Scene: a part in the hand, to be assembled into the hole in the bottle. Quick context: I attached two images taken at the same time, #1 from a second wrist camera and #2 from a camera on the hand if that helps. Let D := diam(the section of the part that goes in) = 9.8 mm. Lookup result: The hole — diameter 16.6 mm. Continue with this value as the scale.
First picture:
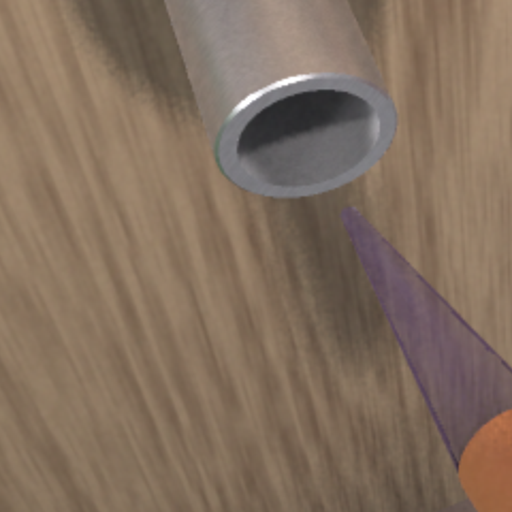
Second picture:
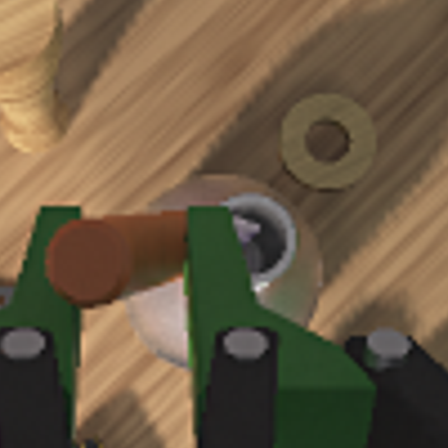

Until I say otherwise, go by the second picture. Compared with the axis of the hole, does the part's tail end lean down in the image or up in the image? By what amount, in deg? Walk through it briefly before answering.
Tip at (255, 228)
50 mm back along its center line: (205, 238)
If it were straight, that would be at (289, 186)
The difference has a component of 49.8 px down in the image
At about 5.91 px/mm, that's 49.8 / 5.91 = 8.4 mm
Its tail end leans asin(8.4 / 50) = 10° that way, so its tip points up in the image
Final answer: down, 10 degrees
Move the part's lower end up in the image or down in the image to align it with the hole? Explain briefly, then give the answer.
Tip at (255, 228), hole at (251, 239)
Gap along the axis ≈ 13.5 mm
Pushed straight in, it lands at (248, 236)
Its miss has a component of 2.9 px up in the image
Scale that way ≈ 4.36 px/mm
Offset = 2.9 / 4.36 = 0.7 mm
Final answer: down
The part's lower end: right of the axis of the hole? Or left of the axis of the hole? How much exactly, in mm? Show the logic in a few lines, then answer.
Tip at (255, 228), hole at (251, 239)
Gap along the axis ≈ 13.5 mm
Pushed straight in, it lands at (248, 236)
Its miss has a component of 2.9 px left
Scale that way ≈ 4.39 px/mm
Offset = 2.9 / 4.39 = 0.7 mm
Final answer: left, 0.7 mm
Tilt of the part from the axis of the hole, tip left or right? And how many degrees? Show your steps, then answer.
Tip at (255, 228)
50 mm back along its center line: (205, 238)
If it were straight, that would be at (289, 186)
The difference has a component of 83.0 px left
At about 5.97 px/mm, that's 83.0 / 5.97 = 13.9 mm
Its tail end leans asin(13.9 / 50) = 16° that way, so its tip points right
Final answer: right, 16 degrees
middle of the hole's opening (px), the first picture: (310, 139)
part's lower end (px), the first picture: (348, 213)
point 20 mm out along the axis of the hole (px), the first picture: (356, 256)
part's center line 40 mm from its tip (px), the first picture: (478, 401)
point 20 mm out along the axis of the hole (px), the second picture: (261, 226)
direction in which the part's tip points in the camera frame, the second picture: [0.28, -0.07, 0.96]
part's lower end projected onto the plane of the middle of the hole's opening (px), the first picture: (318, 137)
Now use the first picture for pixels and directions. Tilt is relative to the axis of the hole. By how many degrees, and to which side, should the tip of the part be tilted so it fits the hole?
6° to the right
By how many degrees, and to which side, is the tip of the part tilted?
6° to the left
